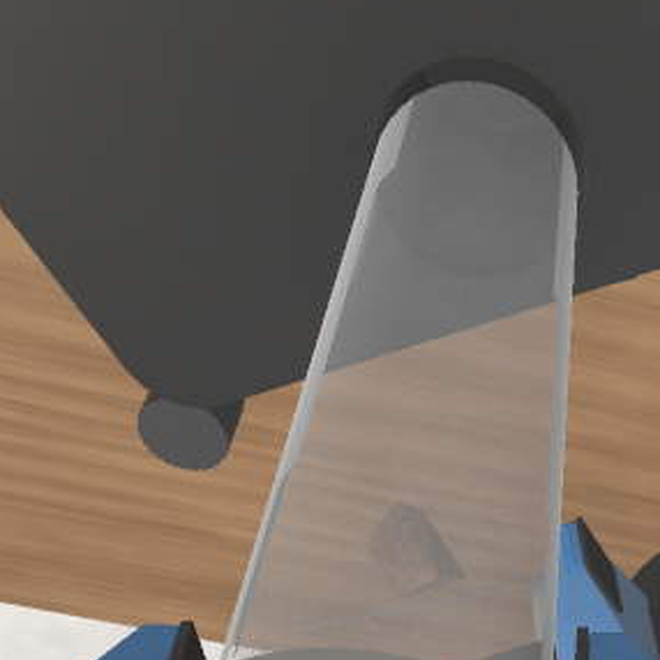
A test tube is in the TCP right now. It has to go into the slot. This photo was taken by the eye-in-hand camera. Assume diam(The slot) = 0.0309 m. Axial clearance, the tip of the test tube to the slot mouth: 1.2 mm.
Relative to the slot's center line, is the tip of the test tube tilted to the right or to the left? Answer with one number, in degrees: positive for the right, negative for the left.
0

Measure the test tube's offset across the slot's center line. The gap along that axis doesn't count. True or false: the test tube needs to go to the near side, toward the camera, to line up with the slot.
True

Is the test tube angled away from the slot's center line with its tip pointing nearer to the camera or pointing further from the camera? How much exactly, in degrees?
0°

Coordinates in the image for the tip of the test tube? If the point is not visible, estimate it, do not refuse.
(475, 187)

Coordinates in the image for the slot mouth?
(478, 177)

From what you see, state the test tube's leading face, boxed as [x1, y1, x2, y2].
[384, 89, 567, 272]

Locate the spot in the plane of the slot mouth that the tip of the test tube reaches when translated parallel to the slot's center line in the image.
(476, 183)
